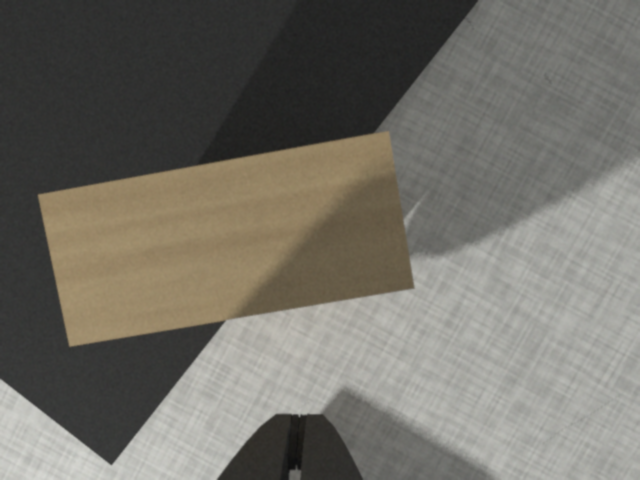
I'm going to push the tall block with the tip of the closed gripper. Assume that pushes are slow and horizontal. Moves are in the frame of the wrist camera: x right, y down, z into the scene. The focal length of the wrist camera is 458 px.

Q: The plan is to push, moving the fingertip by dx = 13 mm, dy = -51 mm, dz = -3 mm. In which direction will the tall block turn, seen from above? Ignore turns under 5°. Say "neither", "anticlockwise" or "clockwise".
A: anticlockwise

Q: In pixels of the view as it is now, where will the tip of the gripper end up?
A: [345, 241]

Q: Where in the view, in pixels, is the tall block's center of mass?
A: [257, 232]

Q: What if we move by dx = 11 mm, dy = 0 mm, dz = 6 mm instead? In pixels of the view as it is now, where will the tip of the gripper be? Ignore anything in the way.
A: [338, 411]

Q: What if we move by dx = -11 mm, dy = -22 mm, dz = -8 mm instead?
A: [256, 349]
